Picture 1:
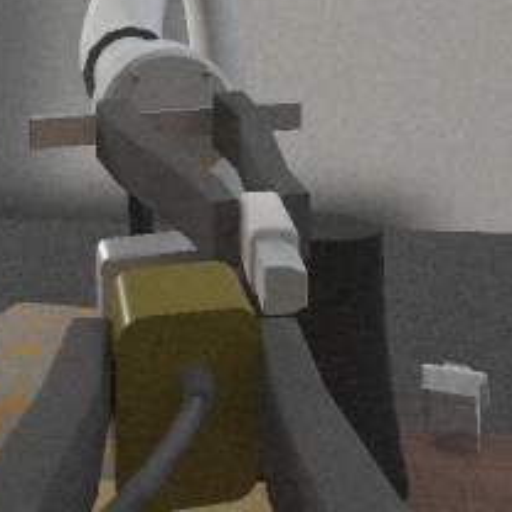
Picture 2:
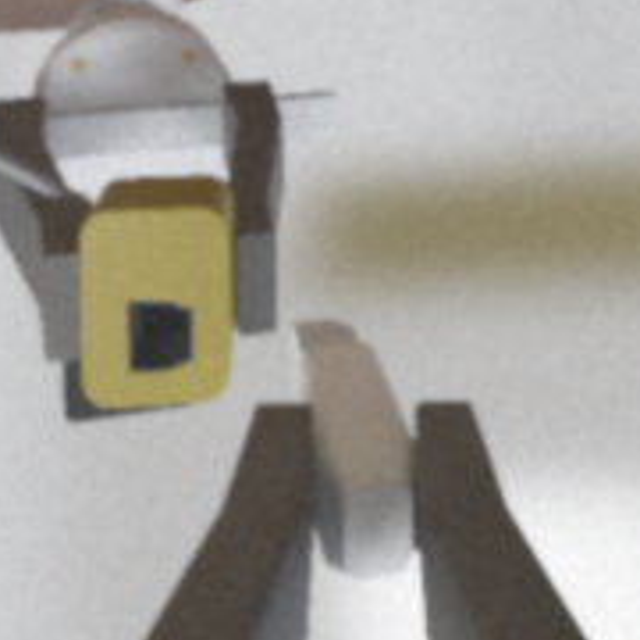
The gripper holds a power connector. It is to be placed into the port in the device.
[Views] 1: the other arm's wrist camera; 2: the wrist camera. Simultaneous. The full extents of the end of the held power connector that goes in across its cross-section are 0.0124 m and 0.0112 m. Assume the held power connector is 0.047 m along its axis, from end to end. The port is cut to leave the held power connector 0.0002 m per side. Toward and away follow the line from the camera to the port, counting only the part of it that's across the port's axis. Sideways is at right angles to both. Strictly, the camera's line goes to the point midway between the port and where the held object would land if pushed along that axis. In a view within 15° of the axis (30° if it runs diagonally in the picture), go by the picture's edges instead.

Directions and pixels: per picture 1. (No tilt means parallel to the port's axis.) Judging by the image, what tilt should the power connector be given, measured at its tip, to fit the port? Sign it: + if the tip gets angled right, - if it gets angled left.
6°
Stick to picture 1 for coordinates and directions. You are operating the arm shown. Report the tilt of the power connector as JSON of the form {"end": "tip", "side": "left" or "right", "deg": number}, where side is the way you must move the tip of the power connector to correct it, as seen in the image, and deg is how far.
{"end": "tip", "side": "right", "deg": 6}
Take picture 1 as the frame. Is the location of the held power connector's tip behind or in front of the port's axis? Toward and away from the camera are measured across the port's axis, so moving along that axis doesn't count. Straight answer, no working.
behind
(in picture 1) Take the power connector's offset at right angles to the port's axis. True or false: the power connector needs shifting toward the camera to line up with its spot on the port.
True
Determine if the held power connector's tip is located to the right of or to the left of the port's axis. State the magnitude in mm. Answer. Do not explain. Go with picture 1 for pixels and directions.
26.2 mm right
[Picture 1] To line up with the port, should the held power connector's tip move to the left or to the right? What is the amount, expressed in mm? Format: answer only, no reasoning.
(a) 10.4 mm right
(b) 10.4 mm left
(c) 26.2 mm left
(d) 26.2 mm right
c
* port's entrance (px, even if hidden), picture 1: (178, 325)
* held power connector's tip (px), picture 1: (285, 290)
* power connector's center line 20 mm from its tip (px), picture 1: (271, 253)
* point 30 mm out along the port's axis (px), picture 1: (159, 260)
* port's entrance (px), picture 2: (160, 336)
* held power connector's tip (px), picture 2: (323, 353)
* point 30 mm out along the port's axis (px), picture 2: (140, 425)
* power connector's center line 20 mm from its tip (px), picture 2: (342, 416)
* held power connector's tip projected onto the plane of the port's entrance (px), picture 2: (319, 305)
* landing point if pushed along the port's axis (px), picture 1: (310, 331)
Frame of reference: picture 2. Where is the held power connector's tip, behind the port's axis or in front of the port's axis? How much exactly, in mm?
7.3 mm in front
